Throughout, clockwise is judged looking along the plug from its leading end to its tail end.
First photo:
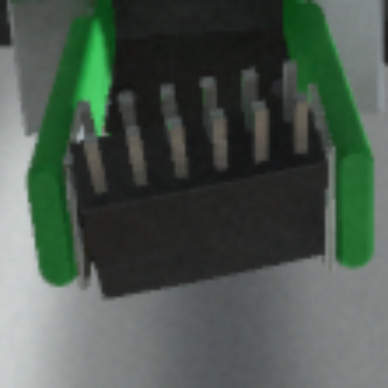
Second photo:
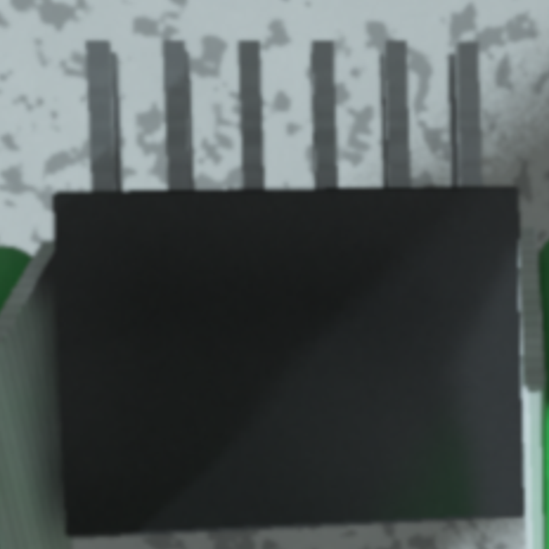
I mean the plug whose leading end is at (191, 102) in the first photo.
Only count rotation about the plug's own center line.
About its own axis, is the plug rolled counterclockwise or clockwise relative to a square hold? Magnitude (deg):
counterclockwise, 9 degrees

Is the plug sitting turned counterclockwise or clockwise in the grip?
counterclockwise
